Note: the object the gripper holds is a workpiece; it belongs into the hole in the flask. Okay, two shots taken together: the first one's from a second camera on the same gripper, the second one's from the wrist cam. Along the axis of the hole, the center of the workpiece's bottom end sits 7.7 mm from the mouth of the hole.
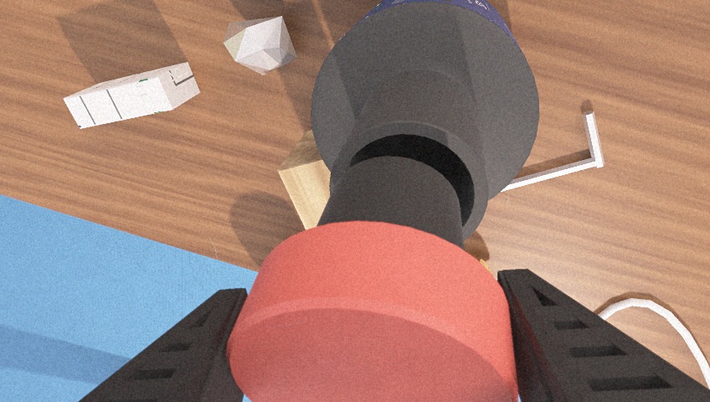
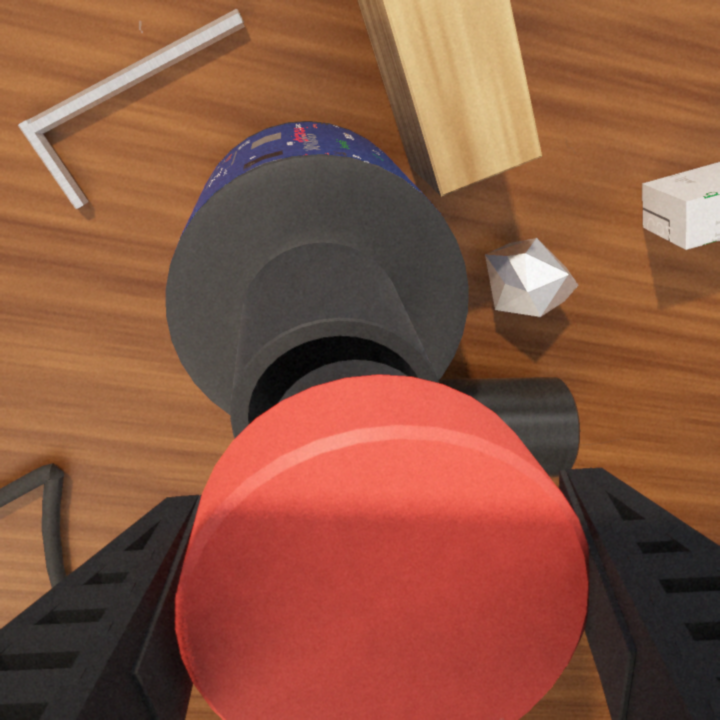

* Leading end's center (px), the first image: (394, 209)
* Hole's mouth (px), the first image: (406, 196)
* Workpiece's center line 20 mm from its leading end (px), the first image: (383, 274)
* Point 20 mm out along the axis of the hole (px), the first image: (397, 243)
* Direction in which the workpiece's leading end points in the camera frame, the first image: [0.17, -0.63, 0.76]
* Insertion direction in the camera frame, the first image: [0.19, -0.51, 0.84]
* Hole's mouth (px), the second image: (337, 416)
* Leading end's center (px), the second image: (353, 441)
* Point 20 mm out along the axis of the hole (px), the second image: (349, 483)
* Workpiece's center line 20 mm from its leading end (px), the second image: (366, 501)
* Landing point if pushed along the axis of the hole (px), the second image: (349, 417)
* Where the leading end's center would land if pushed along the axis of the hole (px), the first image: (397, 193)
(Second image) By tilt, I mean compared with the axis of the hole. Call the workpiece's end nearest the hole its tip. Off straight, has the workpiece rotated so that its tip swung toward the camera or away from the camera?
Away from the camera
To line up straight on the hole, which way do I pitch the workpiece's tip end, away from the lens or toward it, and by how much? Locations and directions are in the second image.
Toward the lens, 9°
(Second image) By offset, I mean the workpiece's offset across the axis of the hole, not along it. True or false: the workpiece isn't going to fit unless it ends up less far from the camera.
True
